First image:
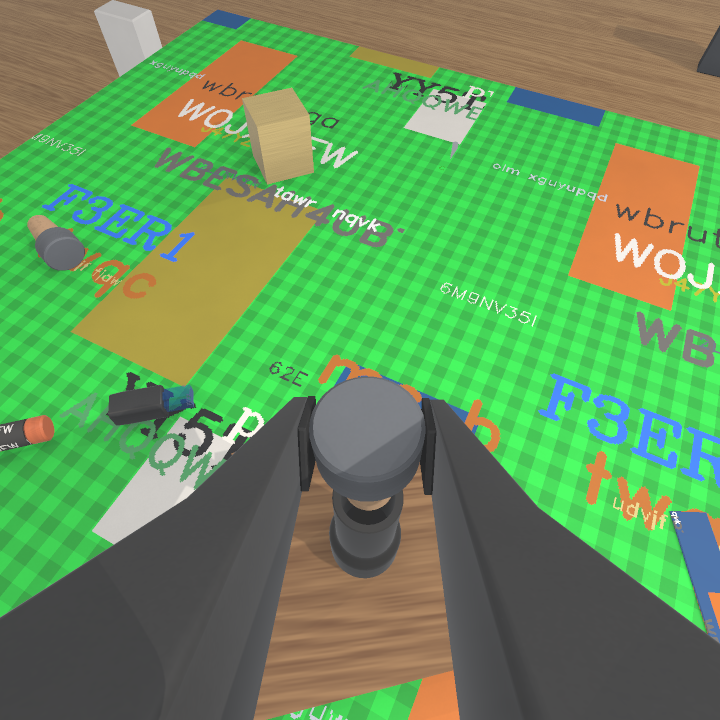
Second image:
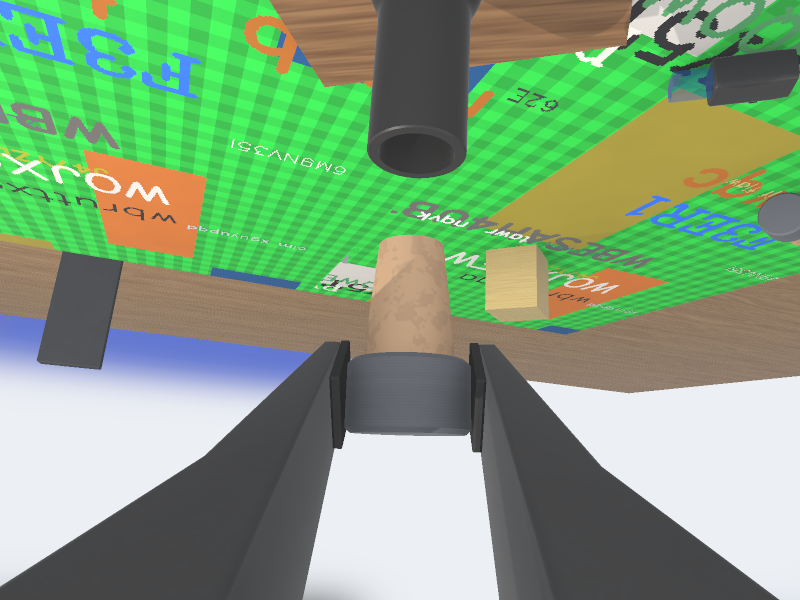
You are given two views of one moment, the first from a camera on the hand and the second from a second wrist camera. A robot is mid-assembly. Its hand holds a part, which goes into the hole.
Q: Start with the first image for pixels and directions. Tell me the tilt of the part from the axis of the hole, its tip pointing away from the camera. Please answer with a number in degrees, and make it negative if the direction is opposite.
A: 0
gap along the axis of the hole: 26.1 mm
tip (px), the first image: [368, 485]
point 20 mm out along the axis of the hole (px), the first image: [369, 476]
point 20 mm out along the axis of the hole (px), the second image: [412, 230]
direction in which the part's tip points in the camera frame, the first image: [0.02, 0.55, 0.84]
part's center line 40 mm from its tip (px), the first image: [367, 426]
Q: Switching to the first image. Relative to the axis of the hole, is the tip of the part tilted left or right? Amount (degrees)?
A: right, 2°
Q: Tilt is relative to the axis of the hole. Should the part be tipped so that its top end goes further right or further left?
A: right
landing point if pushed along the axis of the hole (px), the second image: [417, 144]
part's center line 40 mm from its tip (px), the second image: [407, 428]
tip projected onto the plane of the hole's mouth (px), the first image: [366, 510]
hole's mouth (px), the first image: [367, 496]
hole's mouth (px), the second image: [416, 154]
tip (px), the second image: [411, 246]
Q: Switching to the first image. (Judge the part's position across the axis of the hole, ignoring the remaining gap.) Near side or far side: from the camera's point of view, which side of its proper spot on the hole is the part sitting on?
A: Near side
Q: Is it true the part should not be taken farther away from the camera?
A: No
